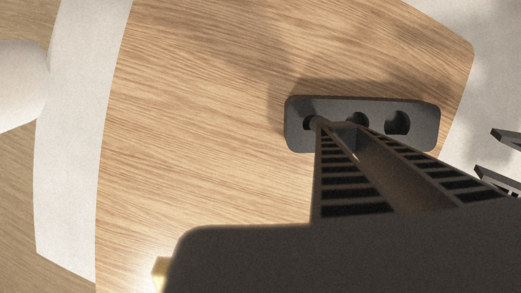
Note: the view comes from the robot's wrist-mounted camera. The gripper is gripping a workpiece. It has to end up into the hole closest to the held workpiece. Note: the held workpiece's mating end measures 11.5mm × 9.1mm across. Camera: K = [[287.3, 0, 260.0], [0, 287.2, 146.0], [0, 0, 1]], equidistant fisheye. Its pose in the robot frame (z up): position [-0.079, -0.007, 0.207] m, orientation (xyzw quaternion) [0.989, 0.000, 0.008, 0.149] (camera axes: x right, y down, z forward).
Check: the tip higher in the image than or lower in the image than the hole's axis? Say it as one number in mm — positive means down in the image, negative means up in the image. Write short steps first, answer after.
Tip at (317, 123), hole at (312, 124)
Gap along the axis ≈ 8.4 mm
Pushed straight in, it lands at (314, 121)
Its miss has a component of 3.2 px up in the image
Scale that way ≈ 1.46 px/mm
Offset = 3.2 / 1.46 = 2.2 mm
Answer: -2.2
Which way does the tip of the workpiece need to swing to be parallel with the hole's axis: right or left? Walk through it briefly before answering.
Tip at (317, 123)
30 mm back along its center line: (337, 137)
If it were straight, that would be at (328, 136)
The difference has a component of 9.7 px right
At about 1.76 px/mm, that's 9.7 / 1.76 = 5.5 mm
Its rear end leans asin(5.5 / 30) = 11° that way, so its tip points left
Answer: right
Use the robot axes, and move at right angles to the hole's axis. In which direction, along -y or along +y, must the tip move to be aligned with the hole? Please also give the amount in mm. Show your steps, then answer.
Move right ≈ -1.7 mm, along [1.00, 0.00, 0.00]
Move down in the image ≈ 2.2 mm, along [0.00, -1.00, 0.00]
y: -1.7 × 0.0 + 2.2 × -1.0 = -2.2 mm
Answer: -y, 2.2 mm
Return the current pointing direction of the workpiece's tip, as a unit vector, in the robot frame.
[-0.18, 0.02, -0.98]
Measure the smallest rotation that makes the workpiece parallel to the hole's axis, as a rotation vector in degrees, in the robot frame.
[-1, -11, 0]
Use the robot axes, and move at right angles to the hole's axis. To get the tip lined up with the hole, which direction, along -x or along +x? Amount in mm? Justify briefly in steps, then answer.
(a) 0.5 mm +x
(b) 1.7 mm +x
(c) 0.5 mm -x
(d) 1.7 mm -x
Move right ≈ -1.7 mm, along [1.00, 0.00, 0.00]
Move down in the image ≈ 2.2 mm, along [0.00, -1.00, 0.00]
x: -1.7 × 1.0 + 2.2 × 0.0 = -1.7 mm
Answer: d
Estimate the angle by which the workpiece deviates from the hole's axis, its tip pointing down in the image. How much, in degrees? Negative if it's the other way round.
-1
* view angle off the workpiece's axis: 27°
